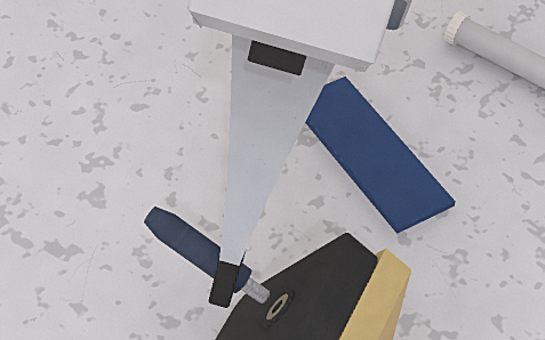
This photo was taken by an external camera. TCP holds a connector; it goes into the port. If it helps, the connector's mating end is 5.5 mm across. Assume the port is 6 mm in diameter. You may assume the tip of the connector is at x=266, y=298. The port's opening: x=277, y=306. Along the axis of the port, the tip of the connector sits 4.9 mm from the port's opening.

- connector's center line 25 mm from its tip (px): x=211, y=258
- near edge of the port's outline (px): x=278, y=308
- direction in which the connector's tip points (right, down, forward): [0.78, 0.55, 0.31]
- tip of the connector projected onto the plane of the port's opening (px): x=277, y=306
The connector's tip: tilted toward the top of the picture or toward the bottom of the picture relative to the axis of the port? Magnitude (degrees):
3° up
